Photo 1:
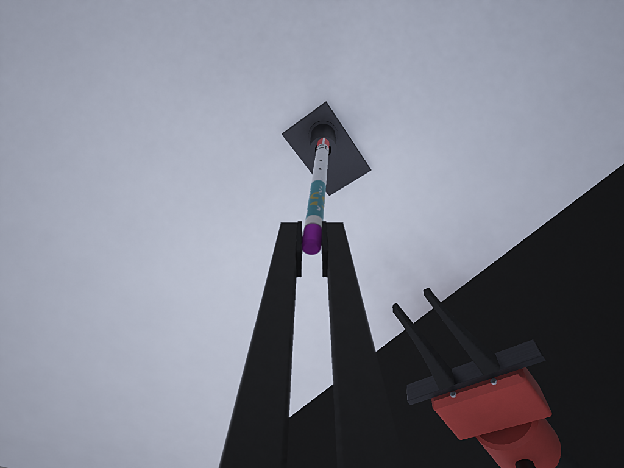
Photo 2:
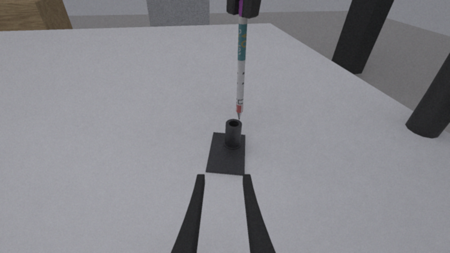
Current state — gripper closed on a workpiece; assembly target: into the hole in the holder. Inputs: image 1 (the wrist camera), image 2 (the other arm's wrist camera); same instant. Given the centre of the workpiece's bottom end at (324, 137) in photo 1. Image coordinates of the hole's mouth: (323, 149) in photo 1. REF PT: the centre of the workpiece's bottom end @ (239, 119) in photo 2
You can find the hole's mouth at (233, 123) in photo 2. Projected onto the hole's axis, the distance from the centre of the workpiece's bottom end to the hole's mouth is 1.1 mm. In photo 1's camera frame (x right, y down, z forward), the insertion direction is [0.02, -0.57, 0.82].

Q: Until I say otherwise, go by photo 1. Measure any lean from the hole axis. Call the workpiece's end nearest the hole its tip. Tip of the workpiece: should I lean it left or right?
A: Left.
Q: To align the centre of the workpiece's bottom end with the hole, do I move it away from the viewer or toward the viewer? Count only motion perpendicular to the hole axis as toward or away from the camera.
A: away
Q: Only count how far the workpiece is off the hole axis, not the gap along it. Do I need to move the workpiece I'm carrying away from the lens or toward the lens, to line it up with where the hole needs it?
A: I need to move it away from the lens.
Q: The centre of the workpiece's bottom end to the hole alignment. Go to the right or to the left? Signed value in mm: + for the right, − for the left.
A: -1
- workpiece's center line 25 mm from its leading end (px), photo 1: (322, 150)
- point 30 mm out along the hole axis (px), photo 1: (323, 166)
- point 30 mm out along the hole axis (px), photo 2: (235, 102)
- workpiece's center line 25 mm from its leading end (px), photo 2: (239, 102)
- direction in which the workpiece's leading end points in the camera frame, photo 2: [0.01, 0.80, 0.60]
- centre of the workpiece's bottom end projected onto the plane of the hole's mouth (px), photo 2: (239, 120)
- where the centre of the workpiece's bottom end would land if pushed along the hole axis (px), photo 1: (324, 137)
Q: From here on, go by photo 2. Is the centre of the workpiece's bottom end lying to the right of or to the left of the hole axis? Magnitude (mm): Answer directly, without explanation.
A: right, 6 mm
